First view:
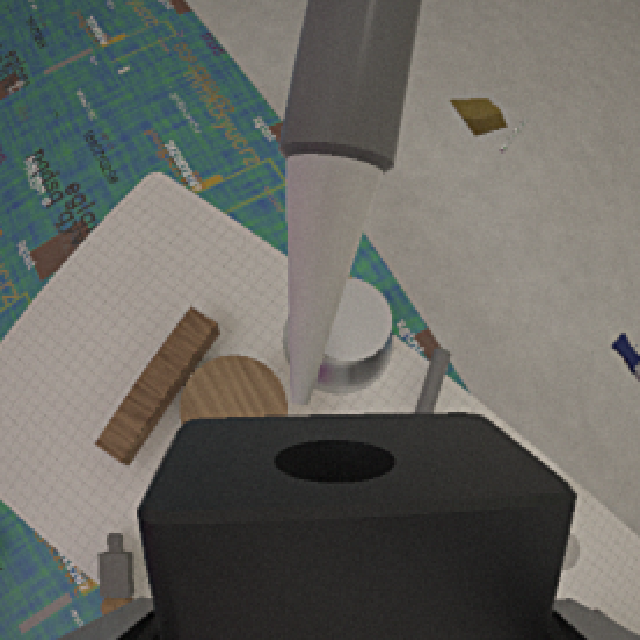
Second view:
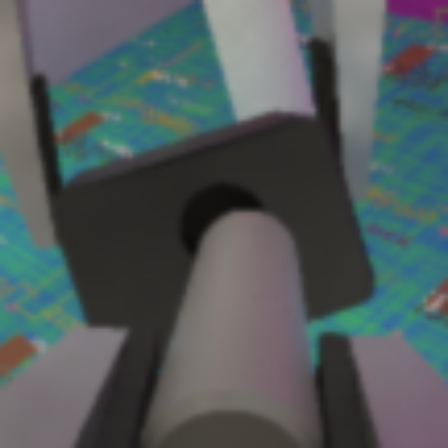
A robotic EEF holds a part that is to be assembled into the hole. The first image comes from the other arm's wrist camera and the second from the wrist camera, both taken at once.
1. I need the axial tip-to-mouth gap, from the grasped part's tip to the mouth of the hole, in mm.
7 mm
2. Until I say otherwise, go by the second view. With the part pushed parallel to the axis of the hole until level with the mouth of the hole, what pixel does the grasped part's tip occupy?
(246, 213)
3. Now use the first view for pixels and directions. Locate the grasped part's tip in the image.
(299, 402)
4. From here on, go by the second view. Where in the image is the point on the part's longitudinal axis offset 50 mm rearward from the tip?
(243, 308)
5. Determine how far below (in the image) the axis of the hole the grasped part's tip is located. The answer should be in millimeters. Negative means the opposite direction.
-2
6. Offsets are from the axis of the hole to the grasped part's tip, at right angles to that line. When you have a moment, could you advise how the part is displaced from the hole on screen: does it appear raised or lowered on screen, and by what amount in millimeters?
Raised, 2 mm
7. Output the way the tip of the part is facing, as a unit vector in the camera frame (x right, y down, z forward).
[0.00, -0.02, 1.00]
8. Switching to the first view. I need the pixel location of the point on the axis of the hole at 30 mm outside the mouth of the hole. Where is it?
(339, 193)
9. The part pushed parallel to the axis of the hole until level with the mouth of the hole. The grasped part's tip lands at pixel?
(300, 463)
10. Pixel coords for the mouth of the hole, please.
(334, 459)
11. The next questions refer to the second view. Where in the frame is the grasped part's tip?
(250, 219)
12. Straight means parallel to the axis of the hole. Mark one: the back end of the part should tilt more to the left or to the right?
right
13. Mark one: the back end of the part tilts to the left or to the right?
left
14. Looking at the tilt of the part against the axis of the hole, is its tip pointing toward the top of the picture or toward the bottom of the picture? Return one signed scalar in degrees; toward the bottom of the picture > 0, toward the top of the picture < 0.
-3
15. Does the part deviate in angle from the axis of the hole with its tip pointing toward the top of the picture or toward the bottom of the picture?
Up
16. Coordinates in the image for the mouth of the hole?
(224, 227)
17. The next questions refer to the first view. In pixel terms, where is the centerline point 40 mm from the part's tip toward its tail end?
(355, 49)
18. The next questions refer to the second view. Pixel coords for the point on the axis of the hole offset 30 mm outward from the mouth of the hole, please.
(242, 258)
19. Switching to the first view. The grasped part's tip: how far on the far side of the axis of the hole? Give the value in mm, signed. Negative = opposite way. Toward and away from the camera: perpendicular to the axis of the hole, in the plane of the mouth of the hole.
-1
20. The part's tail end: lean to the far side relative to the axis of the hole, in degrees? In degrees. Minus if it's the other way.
2
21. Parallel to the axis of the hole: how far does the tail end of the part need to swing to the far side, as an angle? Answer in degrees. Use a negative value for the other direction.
-2
